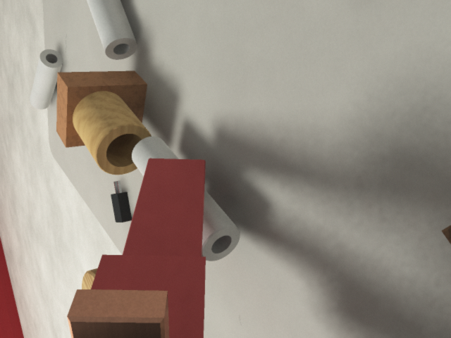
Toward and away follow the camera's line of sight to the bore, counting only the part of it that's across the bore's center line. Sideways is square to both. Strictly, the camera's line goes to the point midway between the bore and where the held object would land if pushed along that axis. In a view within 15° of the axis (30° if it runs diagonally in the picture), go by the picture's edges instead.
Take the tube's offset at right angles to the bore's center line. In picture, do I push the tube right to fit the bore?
No

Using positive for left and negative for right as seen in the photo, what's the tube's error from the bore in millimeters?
-7.6 mm

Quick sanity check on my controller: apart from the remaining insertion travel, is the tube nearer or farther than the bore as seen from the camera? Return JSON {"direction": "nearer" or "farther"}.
{"direction": "farther"}

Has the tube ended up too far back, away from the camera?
Yes

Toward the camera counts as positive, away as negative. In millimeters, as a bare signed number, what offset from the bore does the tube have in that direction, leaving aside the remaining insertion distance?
-3.4

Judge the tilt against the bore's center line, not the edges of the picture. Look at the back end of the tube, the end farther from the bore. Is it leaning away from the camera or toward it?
Toward it
